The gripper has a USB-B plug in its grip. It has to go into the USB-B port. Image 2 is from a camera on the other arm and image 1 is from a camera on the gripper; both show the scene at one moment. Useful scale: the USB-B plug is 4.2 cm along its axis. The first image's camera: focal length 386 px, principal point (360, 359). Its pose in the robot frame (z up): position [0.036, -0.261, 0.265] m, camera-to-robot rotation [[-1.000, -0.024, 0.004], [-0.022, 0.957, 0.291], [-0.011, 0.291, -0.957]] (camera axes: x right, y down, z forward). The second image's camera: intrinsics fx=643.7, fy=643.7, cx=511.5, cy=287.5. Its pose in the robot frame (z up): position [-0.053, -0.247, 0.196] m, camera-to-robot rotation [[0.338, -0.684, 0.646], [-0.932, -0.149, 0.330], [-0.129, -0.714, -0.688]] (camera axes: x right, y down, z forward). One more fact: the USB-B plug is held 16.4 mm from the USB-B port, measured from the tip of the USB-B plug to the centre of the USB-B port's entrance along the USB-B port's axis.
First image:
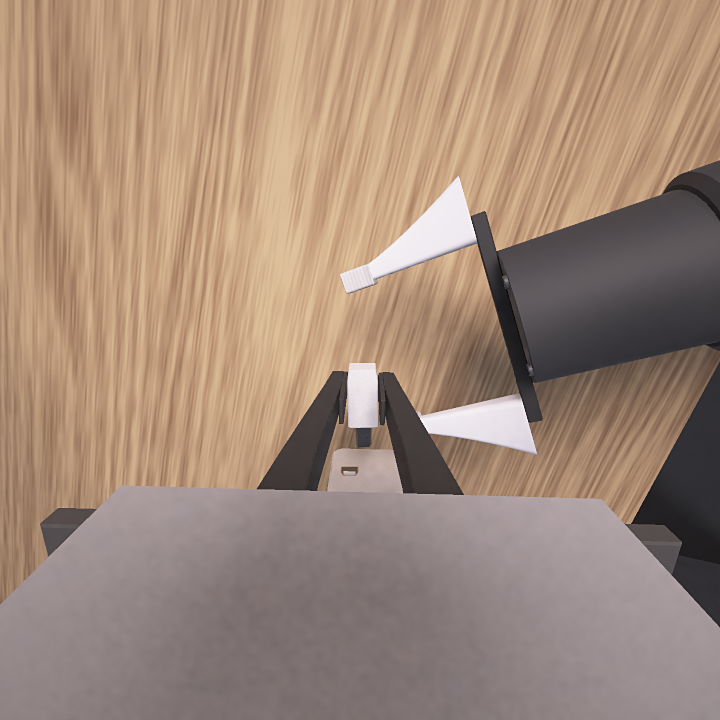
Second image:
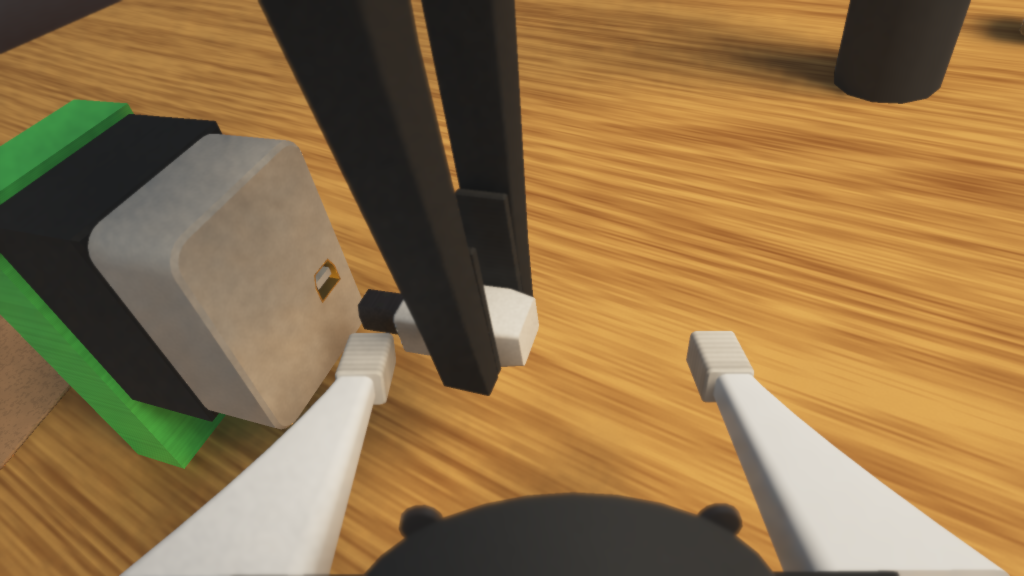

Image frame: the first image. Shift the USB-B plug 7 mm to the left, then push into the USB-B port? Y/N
No. Swing the USB-B plug's back end 2° to the right, pivoting on its tip. Then make that move, and push it straight in.
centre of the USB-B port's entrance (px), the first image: (349, 471)
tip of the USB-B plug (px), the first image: (363, 444)
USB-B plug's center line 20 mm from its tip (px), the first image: (363, 408)
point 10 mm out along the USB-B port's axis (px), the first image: (349, 454)
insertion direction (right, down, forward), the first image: [-0.02, 0.96, 0.29]
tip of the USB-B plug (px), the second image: (366, 307)
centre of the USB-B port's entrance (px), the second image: (326, 279)
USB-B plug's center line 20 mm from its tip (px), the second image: (440, 318)
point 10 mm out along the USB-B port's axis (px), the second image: (358, 284)
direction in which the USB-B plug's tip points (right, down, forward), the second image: [-0.95, -0.12, 0.30]
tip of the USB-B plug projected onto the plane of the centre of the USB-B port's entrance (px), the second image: (311, 296)
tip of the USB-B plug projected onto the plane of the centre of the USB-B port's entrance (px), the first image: (362, 471)
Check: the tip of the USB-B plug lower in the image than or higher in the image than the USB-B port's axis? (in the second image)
lower
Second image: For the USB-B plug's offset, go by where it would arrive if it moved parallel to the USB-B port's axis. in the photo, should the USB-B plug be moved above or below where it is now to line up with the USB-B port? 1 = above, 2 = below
1
